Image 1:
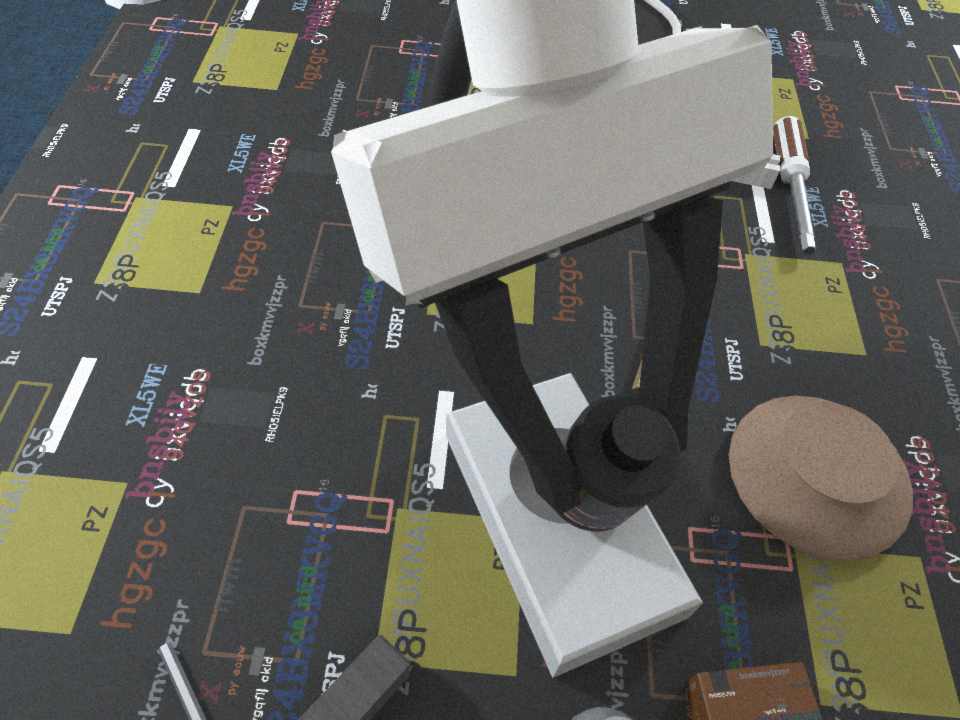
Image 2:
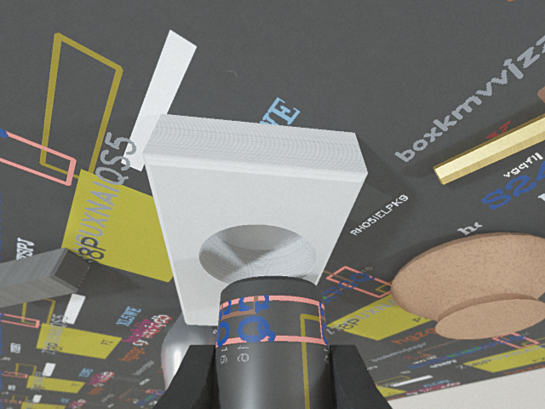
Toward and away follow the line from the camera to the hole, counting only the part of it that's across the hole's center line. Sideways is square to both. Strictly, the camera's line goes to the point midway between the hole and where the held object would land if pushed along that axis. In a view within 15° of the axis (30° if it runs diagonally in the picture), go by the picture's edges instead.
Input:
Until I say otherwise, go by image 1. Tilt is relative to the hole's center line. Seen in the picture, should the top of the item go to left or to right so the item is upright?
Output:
left
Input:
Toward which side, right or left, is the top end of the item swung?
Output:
right
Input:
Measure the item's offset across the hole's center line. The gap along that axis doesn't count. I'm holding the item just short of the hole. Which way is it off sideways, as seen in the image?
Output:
Right.
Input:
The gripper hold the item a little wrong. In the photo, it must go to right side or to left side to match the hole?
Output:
Left side
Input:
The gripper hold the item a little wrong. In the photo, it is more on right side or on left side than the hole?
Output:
Right side
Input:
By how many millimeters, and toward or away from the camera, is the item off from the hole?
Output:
3.3 mm toward the camera.
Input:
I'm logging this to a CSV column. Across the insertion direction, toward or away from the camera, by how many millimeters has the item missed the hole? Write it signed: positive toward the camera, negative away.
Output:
3.3
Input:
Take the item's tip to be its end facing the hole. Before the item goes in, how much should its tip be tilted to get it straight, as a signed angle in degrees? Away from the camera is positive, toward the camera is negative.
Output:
-7°
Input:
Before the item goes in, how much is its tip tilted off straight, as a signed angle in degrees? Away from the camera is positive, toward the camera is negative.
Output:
+7°
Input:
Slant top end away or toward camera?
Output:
away
